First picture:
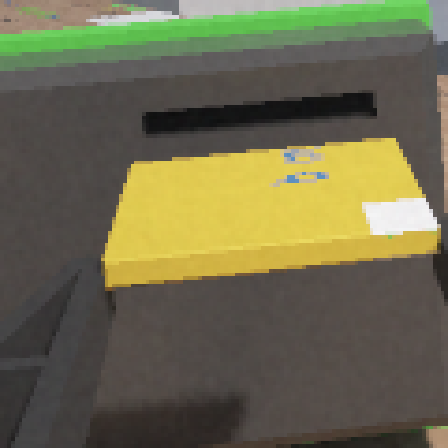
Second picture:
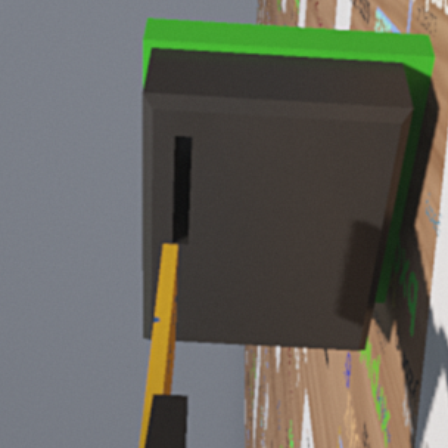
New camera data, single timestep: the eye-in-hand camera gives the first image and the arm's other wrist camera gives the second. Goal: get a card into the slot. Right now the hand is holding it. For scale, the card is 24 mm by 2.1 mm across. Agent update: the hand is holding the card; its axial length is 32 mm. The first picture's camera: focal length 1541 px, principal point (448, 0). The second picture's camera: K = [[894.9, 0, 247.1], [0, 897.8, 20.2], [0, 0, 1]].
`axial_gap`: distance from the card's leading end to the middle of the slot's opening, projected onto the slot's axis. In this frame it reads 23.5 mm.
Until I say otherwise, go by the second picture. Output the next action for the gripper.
It's lined up and straight, so guide it straight in.
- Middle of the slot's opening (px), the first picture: (260, 115)
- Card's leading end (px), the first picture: (265, 161)
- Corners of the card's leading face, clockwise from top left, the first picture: (132, 163), (394, 137), (395, 159), (134, 185)
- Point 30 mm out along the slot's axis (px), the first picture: (268, 176)
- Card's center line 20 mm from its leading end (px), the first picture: (270, 215)
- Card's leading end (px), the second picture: (169, 300)
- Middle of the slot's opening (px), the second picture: (181, 192)
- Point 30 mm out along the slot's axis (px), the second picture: (165, 334)
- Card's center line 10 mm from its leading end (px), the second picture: (163, 356)
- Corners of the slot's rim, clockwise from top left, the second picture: (174, 135), (192, 136), (188, 244), (172, 243)
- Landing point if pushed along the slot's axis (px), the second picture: (181, 192)
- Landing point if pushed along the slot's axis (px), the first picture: (259, 115)
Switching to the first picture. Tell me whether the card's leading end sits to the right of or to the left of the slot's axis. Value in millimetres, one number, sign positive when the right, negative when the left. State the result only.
-0.1
